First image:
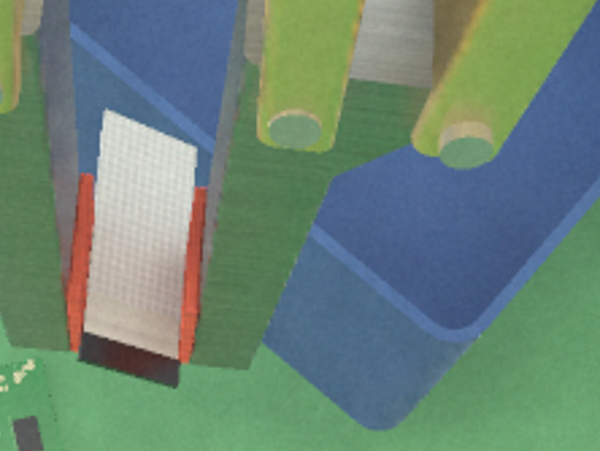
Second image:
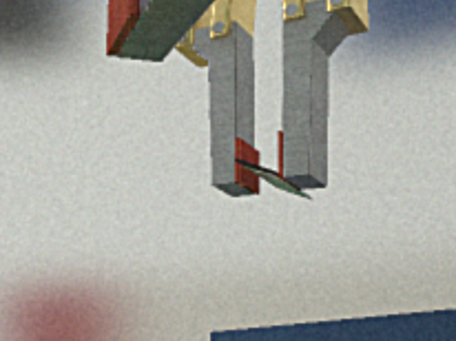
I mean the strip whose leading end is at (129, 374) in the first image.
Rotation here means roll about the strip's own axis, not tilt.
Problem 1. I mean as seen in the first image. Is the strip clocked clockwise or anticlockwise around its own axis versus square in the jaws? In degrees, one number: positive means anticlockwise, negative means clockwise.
-25
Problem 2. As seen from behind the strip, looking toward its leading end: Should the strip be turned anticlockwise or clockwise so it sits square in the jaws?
clockwise
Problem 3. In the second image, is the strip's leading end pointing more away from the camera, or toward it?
toward
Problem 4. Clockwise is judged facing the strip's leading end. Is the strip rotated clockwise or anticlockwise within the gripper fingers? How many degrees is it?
25° clockwise
